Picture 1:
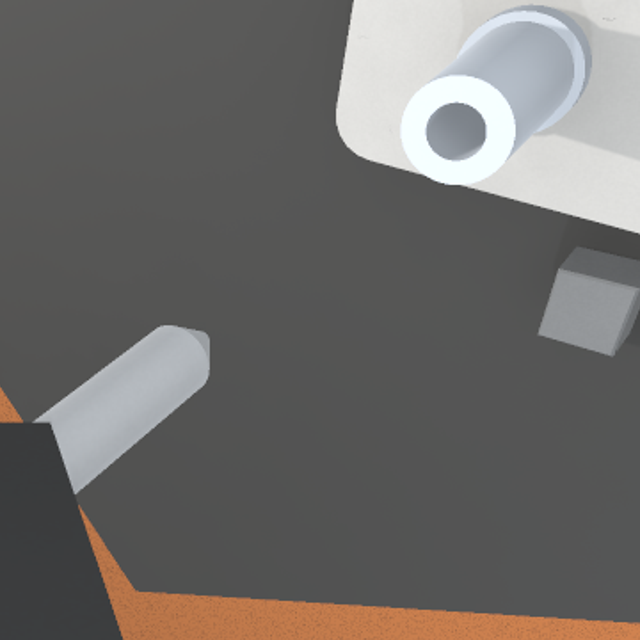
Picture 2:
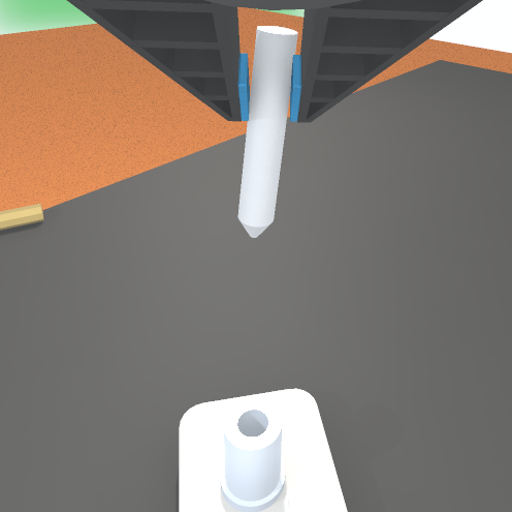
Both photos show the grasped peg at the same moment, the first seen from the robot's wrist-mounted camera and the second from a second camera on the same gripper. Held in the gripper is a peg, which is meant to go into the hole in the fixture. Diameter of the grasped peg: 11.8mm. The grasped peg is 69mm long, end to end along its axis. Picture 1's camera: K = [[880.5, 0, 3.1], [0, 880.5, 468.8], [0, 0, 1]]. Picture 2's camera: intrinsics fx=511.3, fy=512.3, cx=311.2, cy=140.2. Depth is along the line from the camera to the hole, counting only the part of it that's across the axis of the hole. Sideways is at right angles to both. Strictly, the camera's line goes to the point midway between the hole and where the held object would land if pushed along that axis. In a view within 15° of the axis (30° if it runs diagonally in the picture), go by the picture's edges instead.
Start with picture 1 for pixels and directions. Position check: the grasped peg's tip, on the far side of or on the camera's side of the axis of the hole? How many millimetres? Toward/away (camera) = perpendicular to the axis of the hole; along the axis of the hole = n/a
far side, 1 mm
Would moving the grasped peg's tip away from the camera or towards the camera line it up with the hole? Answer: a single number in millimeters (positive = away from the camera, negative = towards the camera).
-1
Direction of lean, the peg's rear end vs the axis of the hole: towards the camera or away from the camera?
towards
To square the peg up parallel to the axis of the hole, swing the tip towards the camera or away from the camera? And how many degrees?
towards, 5°
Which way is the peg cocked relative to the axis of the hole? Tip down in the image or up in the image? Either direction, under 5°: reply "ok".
ok
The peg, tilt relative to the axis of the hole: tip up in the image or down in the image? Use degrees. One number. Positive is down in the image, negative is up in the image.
+2
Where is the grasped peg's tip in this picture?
(202, 338)
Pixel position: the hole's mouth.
(455, 132)
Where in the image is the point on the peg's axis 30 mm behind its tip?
(87, 431)
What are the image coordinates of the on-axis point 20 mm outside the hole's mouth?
(408, 175)
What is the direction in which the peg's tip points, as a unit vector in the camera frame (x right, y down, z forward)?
[0.68, -0.53, 0.51]
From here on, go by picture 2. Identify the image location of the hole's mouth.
(253, 423)
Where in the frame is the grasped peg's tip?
(253, 235)
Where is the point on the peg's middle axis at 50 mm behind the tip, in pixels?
(270, 93)
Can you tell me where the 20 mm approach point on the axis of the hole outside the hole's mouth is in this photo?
(253, 385)
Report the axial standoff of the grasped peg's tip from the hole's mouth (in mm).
84 mm
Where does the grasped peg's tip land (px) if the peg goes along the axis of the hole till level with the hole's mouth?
(253, 414)
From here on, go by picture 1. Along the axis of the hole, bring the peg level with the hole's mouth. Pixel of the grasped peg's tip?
(439, 125)
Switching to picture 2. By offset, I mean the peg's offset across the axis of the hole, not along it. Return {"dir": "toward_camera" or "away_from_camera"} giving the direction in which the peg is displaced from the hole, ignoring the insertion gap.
{"dir": "away_from_camera"}
